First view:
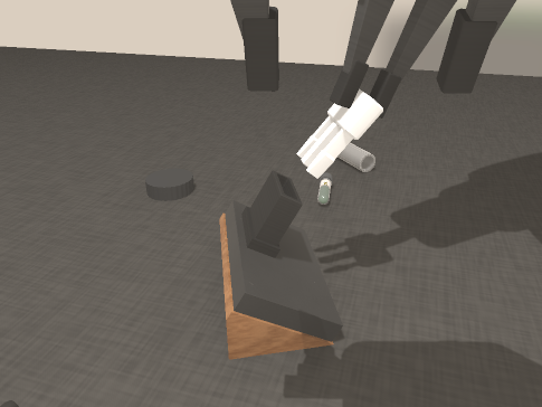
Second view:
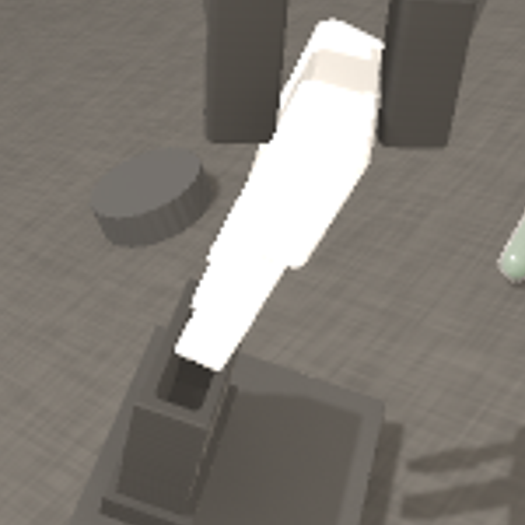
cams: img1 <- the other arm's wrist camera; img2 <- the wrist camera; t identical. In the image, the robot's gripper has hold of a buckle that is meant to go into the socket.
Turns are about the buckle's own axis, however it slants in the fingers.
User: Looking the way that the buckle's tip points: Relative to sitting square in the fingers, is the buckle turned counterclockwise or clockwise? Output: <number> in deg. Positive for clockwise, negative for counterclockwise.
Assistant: 15

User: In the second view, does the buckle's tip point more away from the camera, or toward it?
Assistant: Away

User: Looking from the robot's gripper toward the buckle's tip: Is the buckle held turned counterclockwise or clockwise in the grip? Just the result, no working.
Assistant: Clockwise

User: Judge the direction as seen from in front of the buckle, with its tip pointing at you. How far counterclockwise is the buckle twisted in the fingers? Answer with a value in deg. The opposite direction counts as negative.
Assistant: 15
